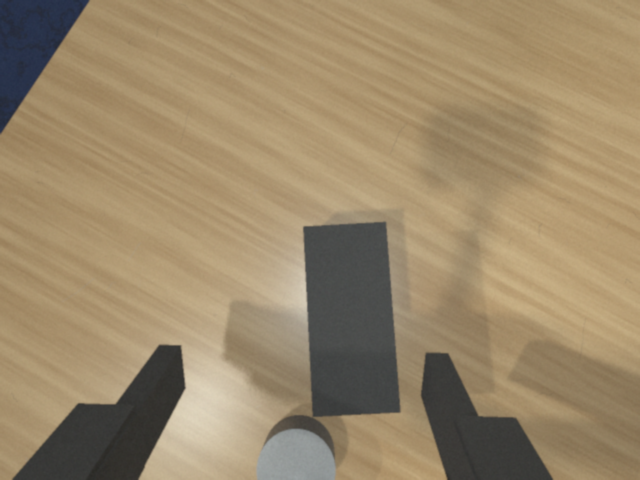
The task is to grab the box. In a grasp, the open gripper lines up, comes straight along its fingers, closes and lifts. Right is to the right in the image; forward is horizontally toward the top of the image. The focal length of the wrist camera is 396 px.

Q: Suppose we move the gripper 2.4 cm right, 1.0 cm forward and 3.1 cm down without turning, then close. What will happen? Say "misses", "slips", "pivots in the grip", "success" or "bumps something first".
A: success

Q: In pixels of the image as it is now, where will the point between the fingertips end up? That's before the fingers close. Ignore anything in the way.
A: (350, 338)

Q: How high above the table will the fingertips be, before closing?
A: 2.0 cm

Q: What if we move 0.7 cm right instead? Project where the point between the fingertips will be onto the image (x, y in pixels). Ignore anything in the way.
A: (318, 369)

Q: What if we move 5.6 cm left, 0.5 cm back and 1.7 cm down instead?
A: (191, 371)
